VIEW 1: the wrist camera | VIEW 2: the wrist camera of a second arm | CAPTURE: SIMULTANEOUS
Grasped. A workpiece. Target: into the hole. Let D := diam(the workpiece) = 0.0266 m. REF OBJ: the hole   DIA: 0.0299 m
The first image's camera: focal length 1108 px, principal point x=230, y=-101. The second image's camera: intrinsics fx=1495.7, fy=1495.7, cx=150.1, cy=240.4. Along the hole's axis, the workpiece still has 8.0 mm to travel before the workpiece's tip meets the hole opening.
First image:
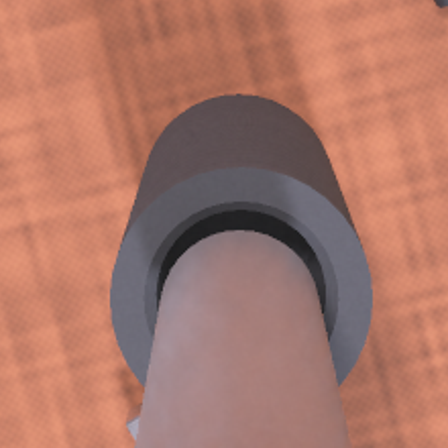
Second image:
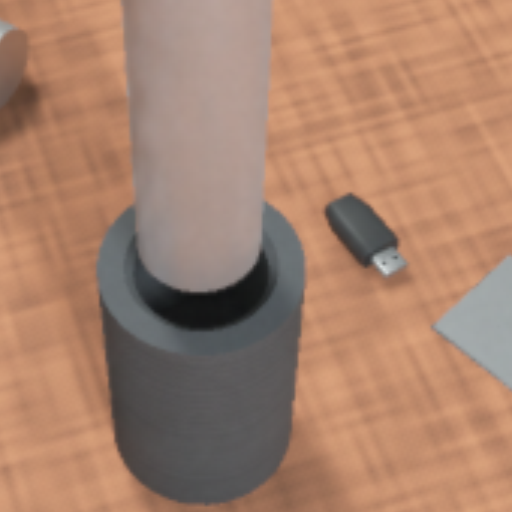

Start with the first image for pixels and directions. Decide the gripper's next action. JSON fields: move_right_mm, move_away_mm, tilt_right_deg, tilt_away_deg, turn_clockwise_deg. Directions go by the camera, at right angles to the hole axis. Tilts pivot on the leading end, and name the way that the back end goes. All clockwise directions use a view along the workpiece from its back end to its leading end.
{"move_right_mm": 0.3, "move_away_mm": 1.1, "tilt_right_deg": 0, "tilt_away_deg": 0, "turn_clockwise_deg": 0}

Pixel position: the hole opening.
x=241, y=298

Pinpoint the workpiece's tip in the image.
x=239, y=310

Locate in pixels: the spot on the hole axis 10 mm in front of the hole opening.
x=241, y=320

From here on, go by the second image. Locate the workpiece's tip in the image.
x=199, y=240

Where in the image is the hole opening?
x=201, y=265

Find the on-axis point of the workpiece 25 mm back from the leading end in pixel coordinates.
x=198, y=167

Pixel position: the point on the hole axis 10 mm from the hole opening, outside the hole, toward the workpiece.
x=200, y=238

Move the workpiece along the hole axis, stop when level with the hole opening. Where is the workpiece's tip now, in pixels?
x=199, y=261

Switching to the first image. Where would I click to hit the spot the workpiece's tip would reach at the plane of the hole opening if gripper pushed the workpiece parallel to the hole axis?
x=239, y=292

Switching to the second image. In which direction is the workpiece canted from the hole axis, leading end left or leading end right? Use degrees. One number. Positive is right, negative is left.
0
